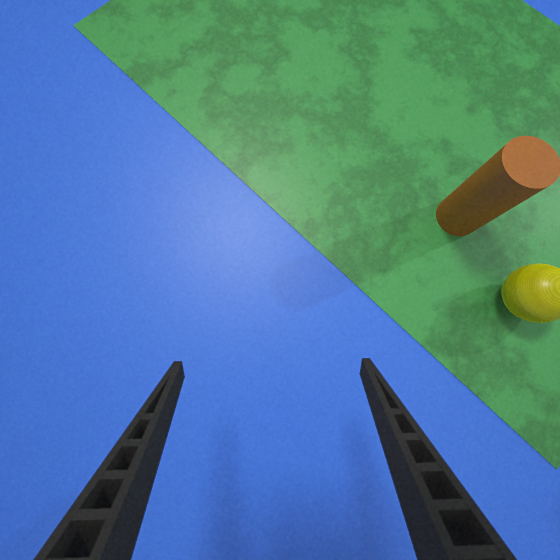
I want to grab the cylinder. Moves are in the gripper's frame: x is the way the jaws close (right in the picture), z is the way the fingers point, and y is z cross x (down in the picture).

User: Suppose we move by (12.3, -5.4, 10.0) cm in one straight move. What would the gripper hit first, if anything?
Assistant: The cylinder
